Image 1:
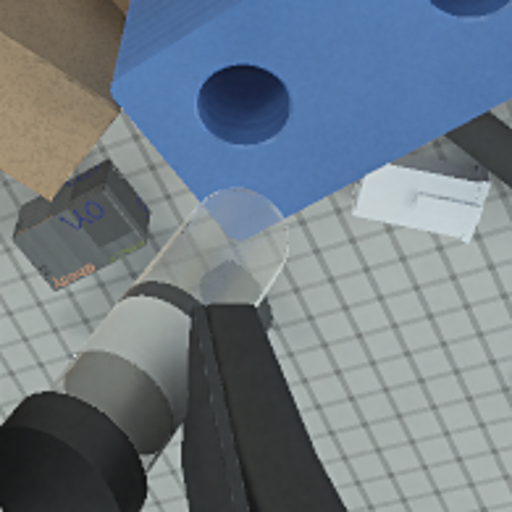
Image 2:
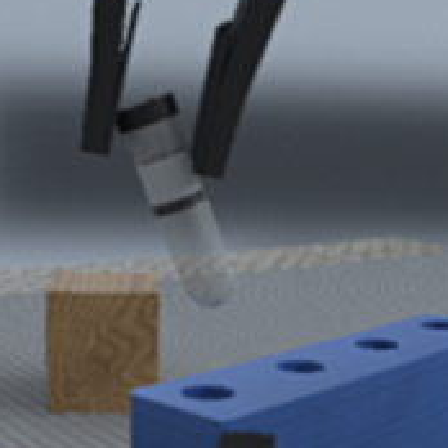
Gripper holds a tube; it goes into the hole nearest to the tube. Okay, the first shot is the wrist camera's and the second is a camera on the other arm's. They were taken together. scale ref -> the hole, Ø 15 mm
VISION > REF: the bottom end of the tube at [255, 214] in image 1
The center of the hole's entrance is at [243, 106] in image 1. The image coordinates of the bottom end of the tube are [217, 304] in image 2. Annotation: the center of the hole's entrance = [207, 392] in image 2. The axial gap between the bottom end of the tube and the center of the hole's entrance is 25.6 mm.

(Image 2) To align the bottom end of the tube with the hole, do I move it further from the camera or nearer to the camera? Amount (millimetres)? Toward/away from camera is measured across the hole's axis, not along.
Further, 2.7 mm
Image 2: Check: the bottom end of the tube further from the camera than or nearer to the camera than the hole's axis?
Nearer
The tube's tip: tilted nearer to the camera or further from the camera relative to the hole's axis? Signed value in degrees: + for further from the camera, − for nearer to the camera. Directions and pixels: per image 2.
4
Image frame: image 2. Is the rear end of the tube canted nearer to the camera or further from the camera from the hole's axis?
Nearer
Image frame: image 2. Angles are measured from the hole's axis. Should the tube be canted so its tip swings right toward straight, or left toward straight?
Left
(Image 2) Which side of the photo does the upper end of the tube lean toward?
The left.
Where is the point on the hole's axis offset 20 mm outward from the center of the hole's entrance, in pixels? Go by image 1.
[242, 174]
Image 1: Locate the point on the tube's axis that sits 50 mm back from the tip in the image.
[88, 442]
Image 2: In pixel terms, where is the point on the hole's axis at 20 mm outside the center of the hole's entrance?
[208, 322]
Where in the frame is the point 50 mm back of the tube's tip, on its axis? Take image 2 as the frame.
[152, 132]
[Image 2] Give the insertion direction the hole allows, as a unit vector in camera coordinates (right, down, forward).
[-0.03, 1.00, 0.05]
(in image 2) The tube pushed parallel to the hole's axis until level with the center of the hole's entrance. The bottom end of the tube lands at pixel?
[216, 395]
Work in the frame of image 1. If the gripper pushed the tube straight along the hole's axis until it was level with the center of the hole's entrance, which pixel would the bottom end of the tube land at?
[255, 123]
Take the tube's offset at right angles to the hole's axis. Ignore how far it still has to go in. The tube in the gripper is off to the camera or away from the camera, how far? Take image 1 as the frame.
Away from the camera, 3.1 mm.
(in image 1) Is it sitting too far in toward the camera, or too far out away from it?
Too far out away from it
